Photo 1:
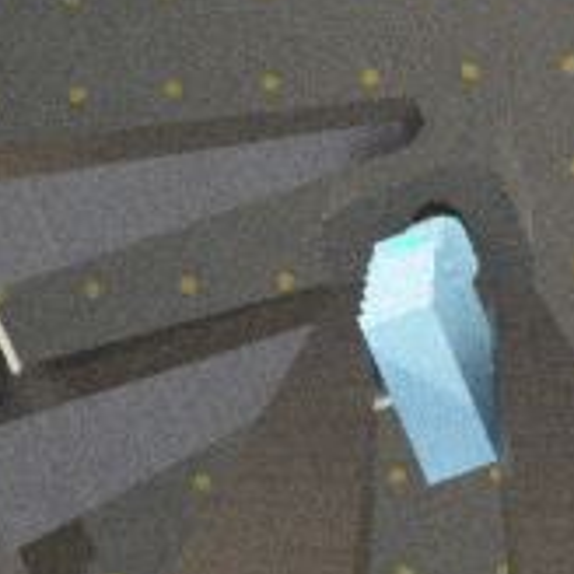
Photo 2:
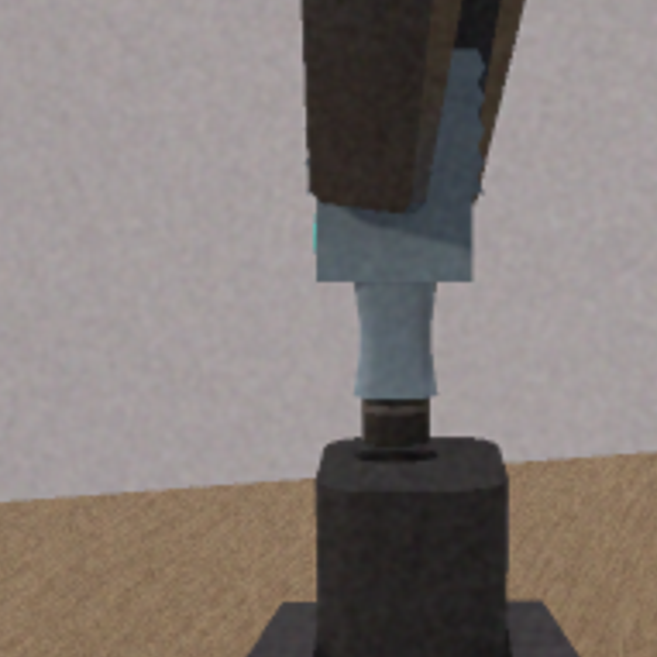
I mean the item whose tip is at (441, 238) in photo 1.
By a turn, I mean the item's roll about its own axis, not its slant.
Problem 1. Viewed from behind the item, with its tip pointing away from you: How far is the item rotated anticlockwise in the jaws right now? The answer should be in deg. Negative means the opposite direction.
+21
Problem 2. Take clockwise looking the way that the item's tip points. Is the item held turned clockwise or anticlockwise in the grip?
Anticlockwise
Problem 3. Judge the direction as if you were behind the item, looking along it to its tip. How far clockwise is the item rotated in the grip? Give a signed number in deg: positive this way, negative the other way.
-21
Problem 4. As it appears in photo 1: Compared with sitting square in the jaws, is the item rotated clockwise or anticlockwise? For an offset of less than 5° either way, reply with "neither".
Anticlockwise
